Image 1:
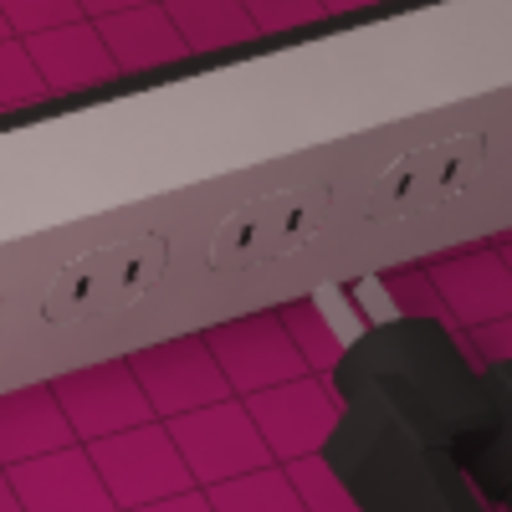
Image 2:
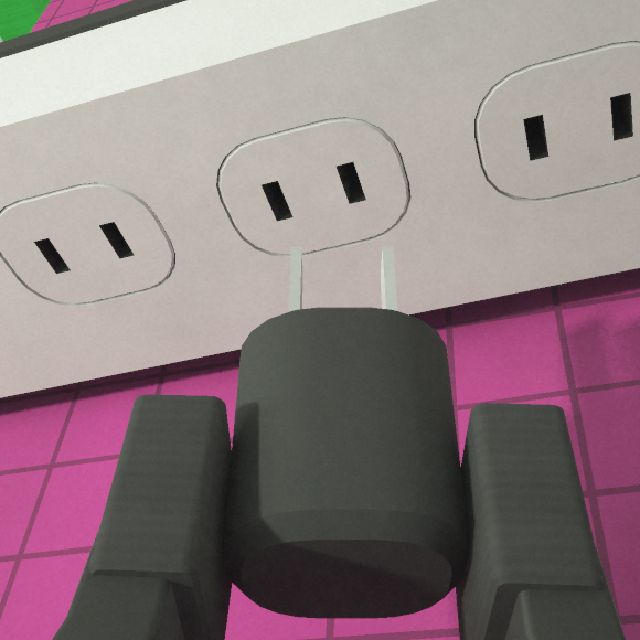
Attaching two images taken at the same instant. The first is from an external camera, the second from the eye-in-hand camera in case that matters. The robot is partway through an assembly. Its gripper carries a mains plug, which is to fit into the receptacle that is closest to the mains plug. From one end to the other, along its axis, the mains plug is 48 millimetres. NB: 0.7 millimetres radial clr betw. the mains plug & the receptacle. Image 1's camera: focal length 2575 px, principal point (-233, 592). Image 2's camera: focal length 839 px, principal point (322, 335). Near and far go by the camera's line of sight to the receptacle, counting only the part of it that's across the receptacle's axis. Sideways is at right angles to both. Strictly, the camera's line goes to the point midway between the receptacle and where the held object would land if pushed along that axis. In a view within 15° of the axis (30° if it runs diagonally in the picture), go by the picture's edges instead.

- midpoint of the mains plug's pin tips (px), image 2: (341, 260)
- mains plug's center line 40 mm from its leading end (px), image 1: (432, 425)
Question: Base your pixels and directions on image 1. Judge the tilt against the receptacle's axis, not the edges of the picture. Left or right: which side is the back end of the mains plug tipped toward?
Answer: Left
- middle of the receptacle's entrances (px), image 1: (269, 228)
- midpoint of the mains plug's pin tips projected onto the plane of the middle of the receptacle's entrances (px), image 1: (293, 215)
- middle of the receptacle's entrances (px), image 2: (313, 192)
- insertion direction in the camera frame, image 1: [-0.41, -0.78, 0.48]
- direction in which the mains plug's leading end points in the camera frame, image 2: [0.01, -0.76, 0.65]
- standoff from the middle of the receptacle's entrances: 21.4 mm
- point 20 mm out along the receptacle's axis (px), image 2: (309, 272)
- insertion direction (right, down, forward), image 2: [0.03, -0.71, 0.70]
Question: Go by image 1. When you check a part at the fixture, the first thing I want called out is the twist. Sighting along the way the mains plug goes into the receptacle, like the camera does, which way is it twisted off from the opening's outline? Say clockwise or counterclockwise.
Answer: clockwise
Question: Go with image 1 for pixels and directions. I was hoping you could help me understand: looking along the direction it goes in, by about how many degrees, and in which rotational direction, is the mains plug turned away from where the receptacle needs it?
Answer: 17° clockwise
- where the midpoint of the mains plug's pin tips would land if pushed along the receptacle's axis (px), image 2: (343, 174)
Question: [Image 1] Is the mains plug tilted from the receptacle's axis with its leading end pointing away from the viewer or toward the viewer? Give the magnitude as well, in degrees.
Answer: toward, 4°
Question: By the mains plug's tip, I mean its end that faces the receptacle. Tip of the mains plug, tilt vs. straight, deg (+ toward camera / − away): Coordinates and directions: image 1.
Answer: 4°
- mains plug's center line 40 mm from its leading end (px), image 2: (345, 512)
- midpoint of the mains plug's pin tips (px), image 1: (341, 283)
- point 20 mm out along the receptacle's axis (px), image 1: (314, 291)
